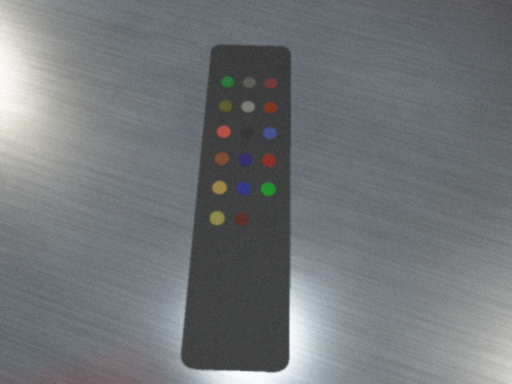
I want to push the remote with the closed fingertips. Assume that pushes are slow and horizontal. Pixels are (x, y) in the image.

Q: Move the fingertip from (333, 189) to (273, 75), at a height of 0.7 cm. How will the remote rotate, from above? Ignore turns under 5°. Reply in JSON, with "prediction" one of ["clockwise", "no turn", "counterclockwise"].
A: {"prediction": "counterclockwise"}
